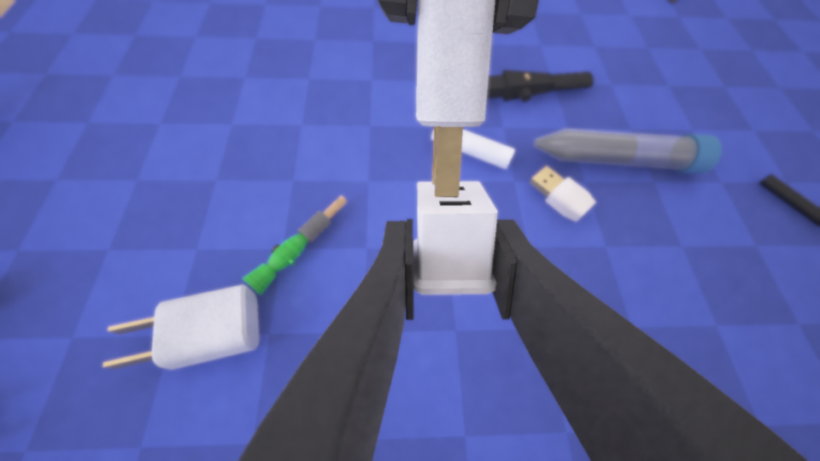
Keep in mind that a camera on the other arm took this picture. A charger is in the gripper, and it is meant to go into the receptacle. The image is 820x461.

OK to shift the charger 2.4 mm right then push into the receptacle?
No. Swing the charger's rear end 2.6° towards the camera, pivoting on its tip. Then make that move, and push it straight in.

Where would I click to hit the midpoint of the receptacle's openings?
(452, 195)

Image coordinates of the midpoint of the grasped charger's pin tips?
(444, 190)

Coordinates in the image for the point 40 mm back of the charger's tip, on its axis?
(452, 27)

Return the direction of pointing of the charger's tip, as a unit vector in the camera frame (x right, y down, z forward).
[-0.01, 0.93, 0.37]

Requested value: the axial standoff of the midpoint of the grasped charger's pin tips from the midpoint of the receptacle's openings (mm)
1.5 mm

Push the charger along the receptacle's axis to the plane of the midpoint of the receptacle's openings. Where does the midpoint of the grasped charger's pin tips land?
(444, 195)

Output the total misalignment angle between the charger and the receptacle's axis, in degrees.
2.8°
